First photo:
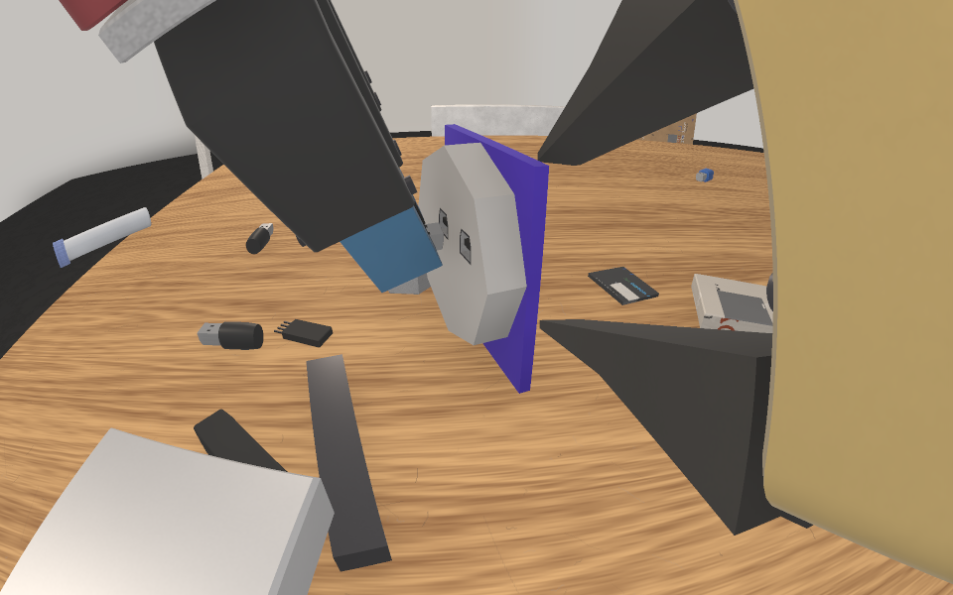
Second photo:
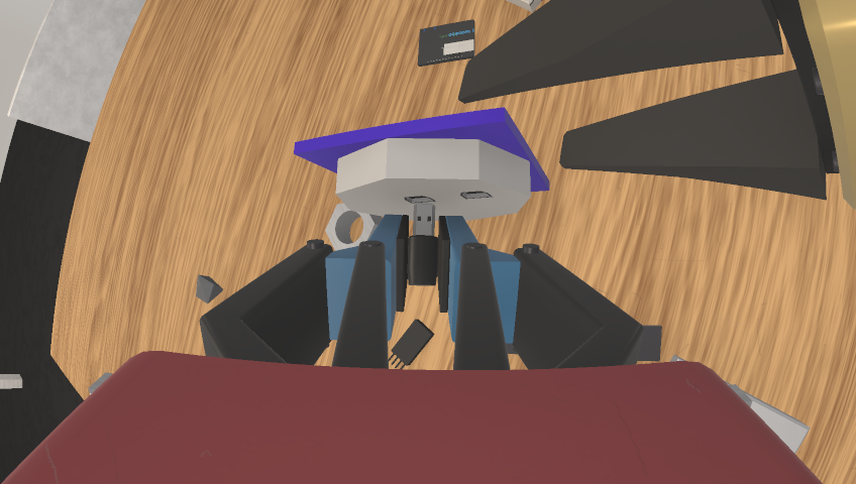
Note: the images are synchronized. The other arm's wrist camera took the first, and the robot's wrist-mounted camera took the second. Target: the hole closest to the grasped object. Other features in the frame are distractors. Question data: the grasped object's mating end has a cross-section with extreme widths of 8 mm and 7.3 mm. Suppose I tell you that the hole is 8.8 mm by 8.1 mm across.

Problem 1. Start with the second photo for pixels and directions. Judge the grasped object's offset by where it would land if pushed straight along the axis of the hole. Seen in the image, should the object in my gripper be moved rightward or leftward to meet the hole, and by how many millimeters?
Leftward, 2 mm
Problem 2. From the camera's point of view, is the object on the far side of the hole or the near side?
The far side
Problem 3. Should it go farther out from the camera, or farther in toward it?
Farther in toward the camera, 3 mm.
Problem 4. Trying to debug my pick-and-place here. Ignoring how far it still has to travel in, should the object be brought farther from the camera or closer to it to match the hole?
Closer
